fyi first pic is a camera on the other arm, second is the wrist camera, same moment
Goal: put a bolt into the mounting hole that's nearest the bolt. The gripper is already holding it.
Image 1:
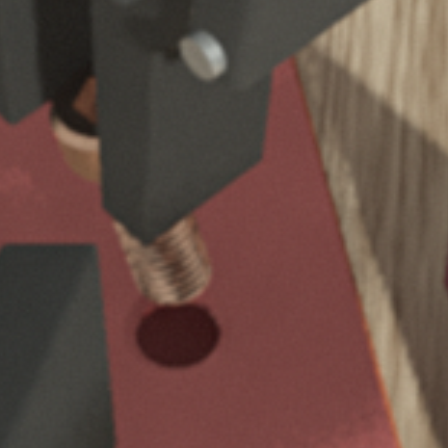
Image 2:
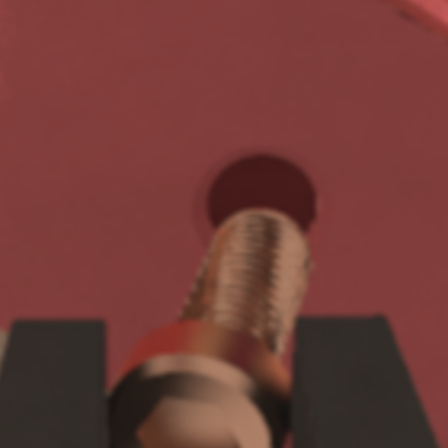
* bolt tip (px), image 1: (175, 277)
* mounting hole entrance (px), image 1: (177, 327)
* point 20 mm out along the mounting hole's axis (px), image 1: (171, 243)
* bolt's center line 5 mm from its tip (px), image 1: (167, 253)
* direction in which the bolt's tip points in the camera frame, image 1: [0.11, 0.65, 0.75]
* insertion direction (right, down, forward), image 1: [-0.08, 0.59, 0.80]
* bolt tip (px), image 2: (263, 252)
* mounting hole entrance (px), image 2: (262, 210)
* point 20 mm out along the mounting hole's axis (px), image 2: (265, 290)
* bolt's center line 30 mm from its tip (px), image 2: (201, 411)
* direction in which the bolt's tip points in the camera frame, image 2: [0.23, -0.46, 0.86]
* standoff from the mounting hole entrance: 11.7 mm
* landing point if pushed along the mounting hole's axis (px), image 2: (261, 207)
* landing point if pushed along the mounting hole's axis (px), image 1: (179, 325)
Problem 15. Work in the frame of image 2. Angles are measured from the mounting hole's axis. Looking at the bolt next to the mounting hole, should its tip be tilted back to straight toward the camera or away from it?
Its tip should be tilted back away from the camera.
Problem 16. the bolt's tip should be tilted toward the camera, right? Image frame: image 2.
no
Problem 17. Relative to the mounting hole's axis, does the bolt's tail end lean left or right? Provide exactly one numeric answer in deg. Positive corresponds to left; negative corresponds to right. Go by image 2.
11
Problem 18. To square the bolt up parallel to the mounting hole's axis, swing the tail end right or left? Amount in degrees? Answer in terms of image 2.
right, 11°
